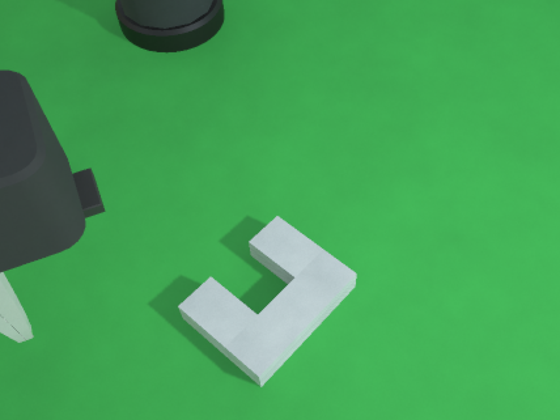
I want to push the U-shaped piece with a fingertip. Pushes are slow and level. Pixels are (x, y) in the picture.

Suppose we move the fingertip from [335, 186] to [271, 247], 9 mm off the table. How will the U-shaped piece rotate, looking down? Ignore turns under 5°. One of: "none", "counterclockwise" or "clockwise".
counterclockwise
